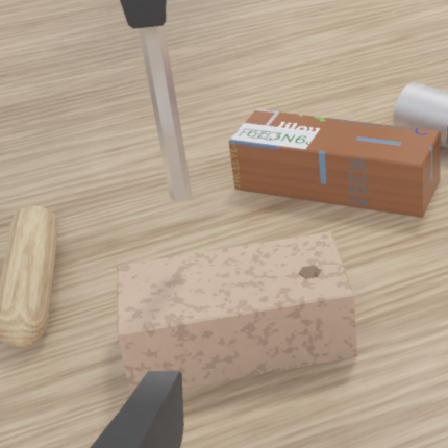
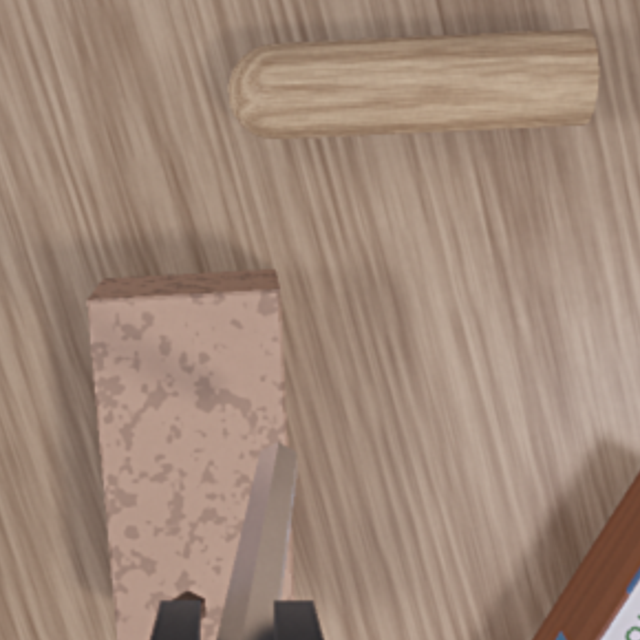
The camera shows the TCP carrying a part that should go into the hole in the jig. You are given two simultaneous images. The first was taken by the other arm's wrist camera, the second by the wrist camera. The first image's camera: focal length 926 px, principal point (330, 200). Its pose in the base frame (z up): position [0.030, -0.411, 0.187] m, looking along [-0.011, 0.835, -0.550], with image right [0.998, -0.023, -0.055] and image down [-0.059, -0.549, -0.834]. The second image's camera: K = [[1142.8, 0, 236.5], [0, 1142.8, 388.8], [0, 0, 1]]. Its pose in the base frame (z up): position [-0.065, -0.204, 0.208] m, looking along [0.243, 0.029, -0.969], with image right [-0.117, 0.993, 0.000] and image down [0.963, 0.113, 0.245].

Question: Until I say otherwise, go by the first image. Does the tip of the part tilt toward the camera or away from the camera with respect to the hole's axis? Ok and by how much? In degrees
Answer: away, 5.1°

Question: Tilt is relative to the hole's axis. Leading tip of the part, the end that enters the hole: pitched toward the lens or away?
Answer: Away

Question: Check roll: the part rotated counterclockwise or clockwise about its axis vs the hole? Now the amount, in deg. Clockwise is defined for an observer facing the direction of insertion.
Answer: clockwise, 3.2°

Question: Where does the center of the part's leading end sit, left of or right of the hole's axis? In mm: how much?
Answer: left, 33.3 mm

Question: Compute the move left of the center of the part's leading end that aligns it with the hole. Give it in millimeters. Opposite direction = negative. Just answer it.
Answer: -33.3

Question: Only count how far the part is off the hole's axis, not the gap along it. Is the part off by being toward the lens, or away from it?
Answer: Away from the lens, 14.8 mm.

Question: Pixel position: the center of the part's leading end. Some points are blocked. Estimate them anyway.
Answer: (181, 196)

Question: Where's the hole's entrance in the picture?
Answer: (309, 271)

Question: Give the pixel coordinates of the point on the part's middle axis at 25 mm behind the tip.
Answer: (167, 122)

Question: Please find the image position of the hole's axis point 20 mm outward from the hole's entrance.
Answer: (304, 214)

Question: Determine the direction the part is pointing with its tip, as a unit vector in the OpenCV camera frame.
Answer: [0.04, 0.78, 0.62]

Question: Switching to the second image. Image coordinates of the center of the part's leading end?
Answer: (278, 461)

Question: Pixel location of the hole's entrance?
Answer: (188, 608)

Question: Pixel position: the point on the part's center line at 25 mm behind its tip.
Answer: (267, 522)

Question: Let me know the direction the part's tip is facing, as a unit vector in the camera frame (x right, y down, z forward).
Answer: [0.09, -0.25, 0.96]

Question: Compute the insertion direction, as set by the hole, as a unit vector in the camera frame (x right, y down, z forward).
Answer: [0.00, -0.25, 0.97]

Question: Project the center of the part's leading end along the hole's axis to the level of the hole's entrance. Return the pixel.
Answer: (274, 421)

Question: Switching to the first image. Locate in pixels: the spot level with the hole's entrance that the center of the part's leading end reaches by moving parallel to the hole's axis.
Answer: (191, 257)
